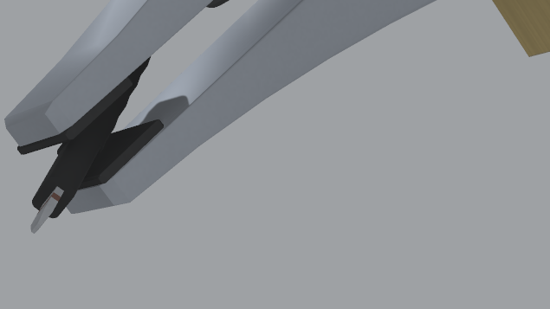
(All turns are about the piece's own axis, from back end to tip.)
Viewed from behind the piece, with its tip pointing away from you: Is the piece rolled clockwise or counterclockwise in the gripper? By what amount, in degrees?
clockwise, 19 degrees

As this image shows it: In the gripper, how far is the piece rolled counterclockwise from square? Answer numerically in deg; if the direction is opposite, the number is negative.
19

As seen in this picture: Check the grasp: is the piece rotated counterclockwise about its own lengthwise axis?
yes
